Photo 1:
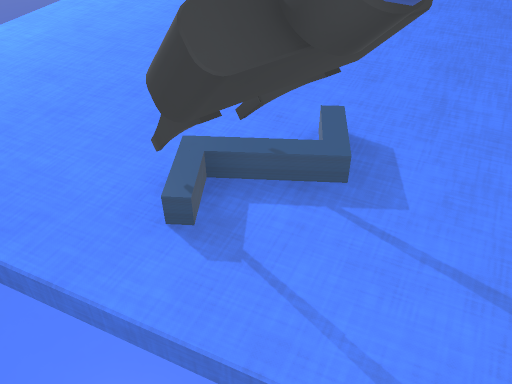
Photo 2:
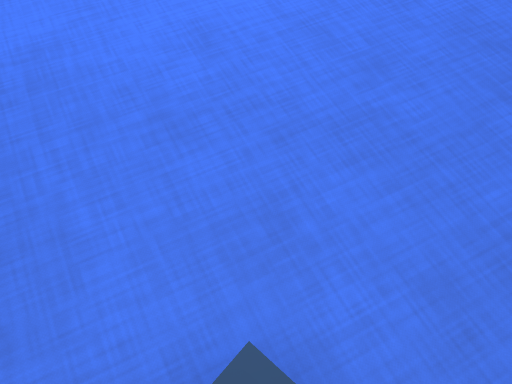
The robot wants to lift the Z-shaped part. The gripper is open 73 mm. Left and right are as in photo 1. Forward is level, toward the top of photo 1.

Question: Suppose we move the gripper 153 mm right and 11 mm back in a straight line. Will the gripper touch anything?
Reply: No
